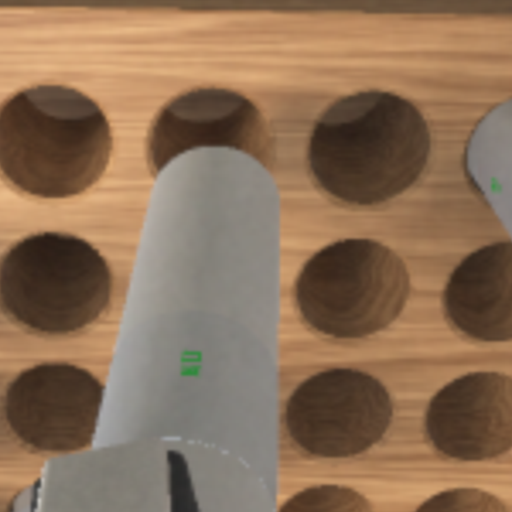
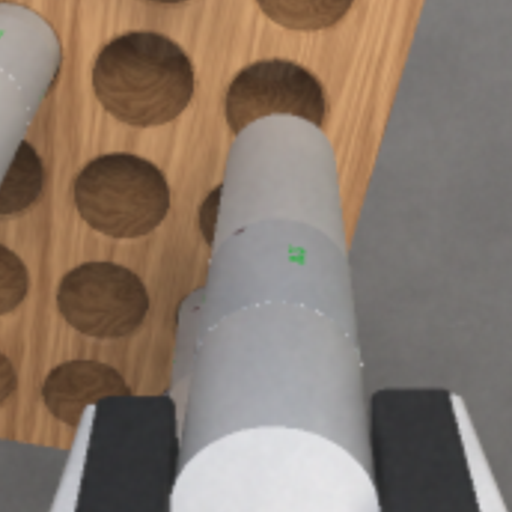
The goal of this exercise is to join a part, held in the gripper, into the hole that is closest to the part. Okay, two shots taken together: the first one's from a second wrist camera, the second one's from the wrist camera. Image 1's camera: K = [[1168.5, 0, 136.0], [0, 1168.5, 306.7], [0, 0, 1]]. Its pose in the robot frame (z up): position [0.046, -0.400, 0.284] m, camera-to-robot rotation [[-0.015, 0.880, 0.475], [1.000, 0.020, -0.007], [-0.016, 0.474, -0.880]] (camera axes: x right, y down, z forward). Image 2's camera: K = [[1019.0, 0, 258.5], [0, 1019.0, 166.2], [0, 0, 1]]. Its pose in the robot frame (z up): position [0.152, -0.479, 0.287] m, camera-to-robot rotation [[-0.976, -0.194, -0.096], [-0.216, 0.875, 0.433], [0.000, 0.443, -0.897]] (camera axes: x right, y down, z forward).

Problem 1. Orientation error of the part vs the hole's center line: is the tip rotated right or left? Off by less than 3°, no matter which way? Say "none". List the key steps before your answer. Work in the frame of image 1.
Tip at [215, 204]
50 mm back along its center line: [195, 362]
If it were straight, that would be at [231, 349]
The difference has a component of 36.6 px left
At about 7.29 px/mm, that's 36.6 / 7.29 = 5.0 mm
Its rear end leans asin(5.0 / 50) = 6° that way, so its tip points right
Answer: Right
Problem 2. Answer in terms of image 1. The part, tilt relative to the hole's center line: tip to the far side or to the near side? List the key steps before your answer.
If it were straight, the part would be seen about 23° from end-on
It's seen about 26° from end-on
Its rear end leans 26 - 23 = 3° to the far side, so its tip points to the near side
Answer: Near side
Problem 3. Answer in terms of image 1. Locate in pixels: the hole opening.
[211, 148]
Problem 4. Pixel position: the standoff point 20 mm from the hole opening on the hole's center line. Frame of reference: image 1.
[215, 186]
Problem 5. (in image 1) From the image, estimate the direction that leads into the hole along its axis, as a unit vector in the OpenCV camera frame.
[0.02, -0.47, 0.88]
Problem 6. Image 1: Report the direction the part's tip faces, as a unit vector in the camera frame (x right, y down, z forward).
[0.11, -0.51, 0.85]
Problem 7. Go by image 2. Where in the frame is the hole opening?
[274, 109]
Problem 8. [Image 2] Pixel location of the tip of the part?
[281, 164]
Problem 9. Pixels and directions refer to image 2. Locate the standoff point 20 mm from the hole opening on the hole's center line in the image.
[275, 145]
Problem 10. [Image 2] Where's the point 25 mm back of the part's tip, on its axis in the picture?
[280, 211]
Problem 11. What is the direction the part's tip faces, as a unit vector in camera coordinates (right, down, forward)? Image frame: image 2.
[0.03, -0.35, 0.94]
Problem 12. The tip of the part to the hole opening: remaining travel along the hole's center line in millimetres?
30.0 mm
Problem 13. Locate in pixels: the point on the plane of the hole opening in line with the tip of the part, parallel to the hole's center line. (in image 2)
[278, 108]
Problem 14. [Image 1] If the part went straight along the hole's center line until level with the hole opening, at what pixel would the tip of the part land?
[208, 143]
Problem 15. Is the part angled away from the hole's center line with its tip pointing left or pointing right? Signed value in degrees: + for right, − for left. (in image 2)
1
